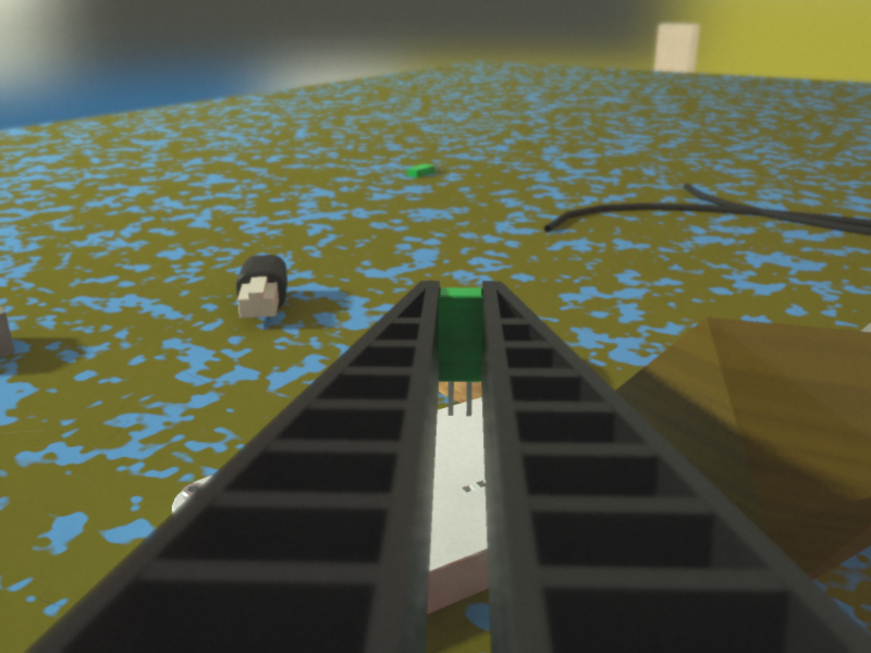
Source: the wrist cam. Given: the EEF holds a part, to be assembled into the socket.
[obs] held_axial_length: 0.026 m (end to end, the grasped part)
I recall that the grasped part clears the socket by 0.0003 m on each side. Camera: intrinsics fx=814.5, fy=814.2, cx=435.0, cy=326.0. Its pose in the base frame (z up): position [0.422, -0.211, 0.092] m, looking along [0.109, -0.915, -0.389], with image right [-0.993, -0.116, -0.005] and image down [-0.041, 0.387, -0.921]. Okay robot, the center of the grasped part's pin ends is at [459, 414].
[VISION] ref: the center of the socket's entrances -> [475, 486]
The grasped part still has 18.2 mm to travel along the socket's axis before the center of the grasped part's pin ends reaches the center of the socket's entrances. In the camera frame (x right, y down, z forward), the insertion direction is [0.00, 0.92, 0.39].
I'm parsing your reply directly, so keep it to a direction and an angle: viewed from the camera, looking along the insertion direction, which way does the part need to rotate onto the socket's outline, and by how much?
counterclockwise 32°

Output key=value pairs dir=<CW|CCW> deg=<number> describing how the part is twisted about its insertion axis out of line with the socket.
dir=CW deg=32

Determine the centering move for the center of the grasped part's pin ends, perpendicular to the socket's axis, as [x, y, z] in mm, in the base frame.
[-3.1, -2.9, 0.0]

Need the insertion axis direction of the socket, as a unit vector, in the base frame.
[0.00, 0.00, -1.00]

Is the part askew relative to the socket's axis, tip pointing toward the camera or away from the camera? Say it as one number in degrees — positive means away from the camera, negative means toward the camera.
0

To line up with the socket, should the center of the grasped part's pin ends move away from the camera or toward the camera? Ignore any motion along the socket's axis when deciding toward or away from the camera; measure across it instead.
Away

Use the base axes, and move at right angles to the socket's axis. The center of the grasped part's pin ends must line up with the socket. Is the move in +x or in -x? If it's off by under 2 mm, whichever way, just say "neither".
-x

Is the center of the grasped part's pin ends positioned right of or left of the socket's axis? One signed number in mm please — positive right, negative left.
-3.3

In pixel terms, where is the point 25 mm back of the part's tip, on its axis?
[460, 294]

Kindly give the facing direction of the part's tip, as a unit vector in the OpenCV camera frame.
[0.00, 0.92, 0.39]

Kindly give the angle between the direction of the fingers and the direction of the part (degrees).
90°

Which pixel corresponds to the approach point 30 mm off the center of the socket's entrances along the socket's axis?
[477, 353]

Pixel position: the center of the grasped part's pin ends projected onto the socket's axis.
[476, 408]

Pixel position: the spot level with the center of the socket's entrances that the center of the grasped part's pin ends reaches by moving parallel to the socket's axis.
[459, 493]
